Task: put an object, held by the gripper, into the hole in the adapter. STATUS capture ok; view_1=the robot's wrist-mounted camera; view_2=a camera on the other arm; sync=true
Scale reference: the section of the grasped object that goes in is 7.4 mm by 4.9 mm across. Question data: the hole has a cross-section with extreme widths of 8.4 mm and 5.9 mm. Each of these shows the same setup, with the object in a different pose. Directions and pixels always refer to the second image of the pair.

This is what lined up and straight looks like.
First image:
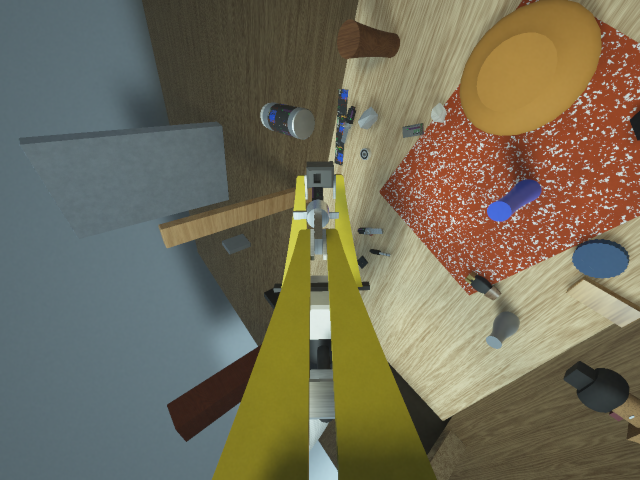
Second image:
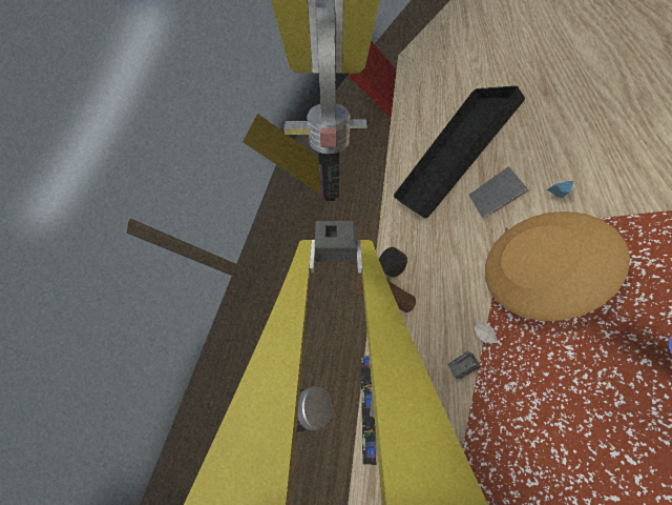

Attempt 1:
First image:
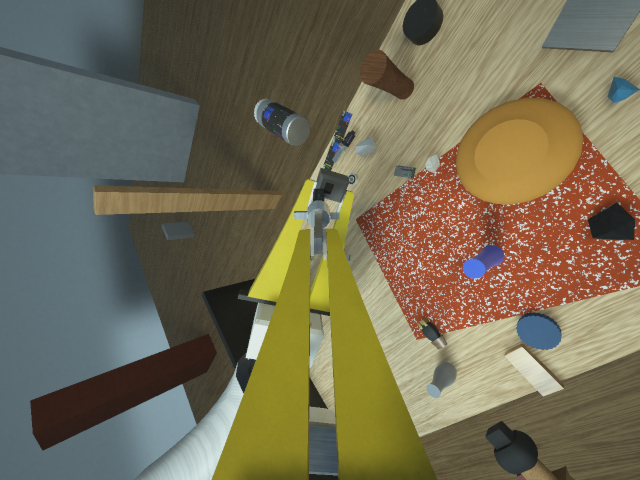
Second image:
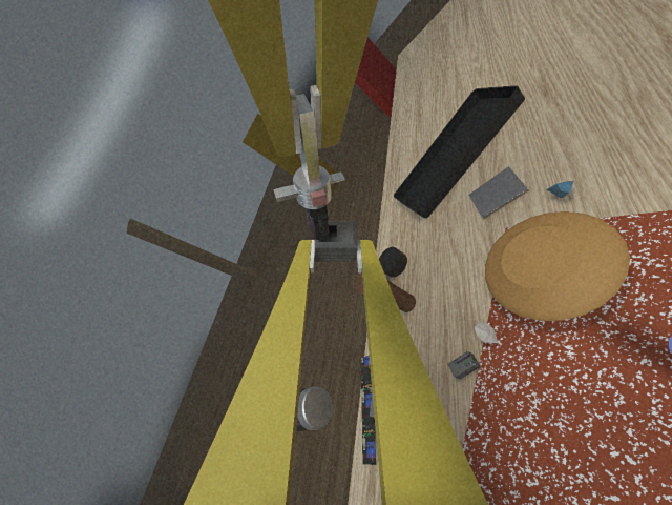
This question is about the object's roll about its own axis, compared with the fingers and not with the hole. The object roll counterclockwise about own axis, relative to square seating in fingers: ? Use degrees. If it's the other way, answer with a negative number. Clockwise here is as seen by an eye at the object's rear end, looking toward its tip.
0.0
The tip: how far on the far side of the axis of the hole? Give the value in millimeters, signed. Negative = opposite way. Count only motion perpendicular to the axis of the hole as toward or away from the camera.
-4.6
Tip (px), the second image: [318, 234]
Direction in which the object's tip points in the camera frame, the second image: [0.02, 0.55, 0.84]

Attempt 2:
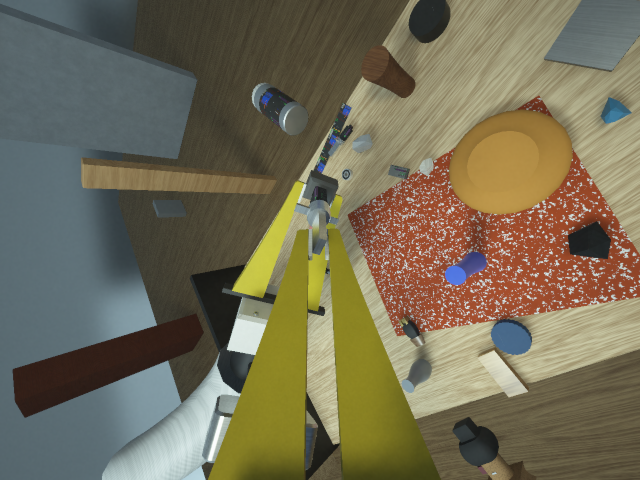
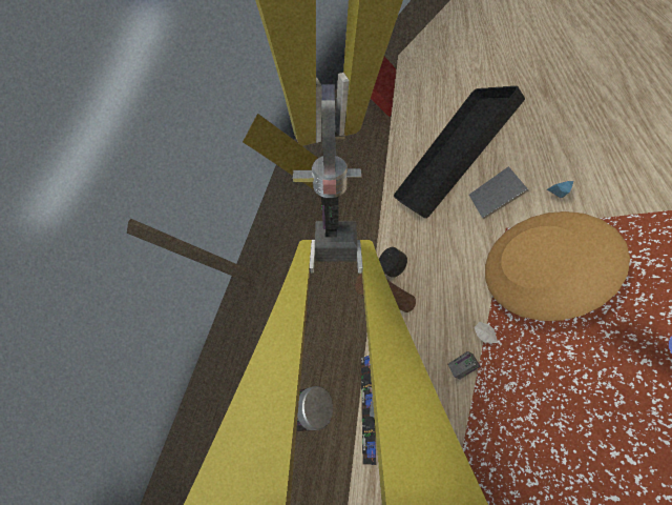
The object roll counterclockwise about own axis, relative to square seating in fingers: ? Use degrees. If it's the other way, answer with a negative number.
-22.3
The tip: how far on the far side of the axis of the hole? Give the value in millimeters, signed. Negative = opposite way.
1.4
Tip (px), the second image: [331, 226]
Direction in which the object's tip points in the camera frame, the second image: [0.00, 0.58, 0.81]
